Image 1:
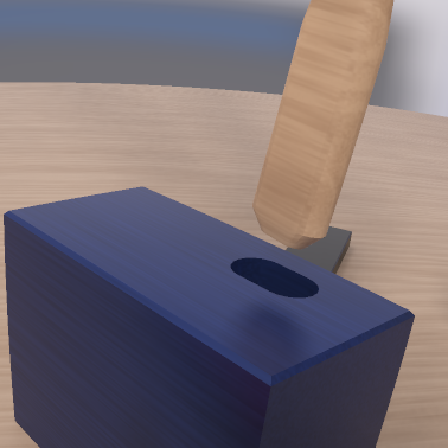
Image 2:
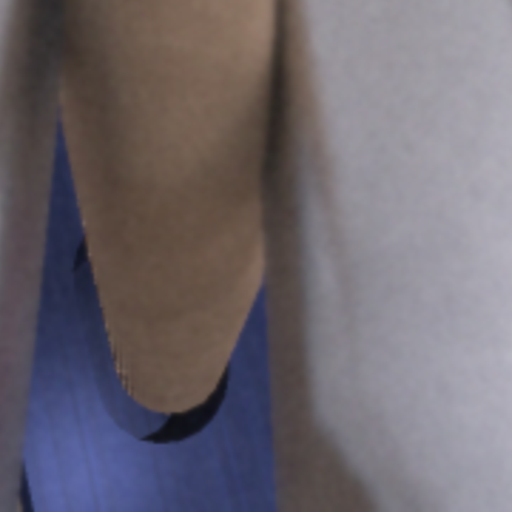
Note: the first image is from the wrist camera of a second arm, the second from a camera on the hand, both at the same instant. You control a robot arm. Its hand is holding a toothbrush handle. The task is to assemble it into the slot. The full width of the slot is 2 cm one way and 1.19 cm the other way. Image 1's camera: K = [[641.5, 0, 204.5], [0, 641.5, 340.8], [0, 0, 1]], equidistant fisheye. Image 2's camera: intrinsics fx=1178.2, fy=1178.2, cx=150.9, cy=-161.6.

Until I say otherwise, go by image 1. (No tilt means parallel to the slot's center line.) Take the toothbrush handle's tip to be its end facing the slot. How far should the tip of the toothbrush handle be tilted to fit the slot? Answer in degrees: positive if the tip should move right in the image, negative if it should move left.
+7.3°

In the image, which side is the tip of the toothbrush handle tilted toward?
Left
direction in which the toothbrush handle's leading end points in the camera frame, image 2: [0.00, 0.51, 0.86]
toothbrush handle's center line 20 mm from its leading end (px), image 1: (312,141)
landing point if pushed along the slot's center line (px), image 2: (145,316)

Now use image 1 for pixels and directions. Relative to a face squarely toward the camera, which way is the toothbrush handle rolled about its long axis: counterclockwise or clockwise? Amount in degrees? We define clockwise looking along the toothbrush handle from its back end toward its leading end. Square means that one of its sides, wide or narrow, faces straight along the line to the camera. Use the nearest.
35.5° clockwise
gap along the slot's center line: 8 mm
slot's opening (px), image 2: (150,319)
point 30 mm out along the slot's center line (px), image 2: (196,283)
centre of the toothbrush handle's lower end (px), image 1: (283,237)
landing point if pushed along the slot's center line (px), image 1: (276,277)

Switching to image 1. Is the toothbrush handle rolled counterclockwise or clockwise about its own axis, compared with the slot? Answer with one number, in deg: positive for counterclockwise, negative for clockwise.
0.0
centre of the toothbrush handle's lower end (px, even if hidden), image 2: (155,307)
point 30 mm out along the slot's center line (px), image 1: (296,130)
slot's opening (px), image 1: (274,276)

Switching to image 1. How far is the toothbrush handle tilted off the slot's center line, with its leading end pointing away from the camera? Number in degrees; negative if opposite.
0.1
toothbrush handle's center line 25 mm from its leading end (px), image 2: (157,241)

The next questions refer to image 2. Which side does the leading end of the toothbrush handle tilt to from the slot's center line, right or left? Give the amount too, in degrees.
5.8° right

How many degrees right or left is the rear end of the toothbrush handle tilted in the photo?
5.8° left.
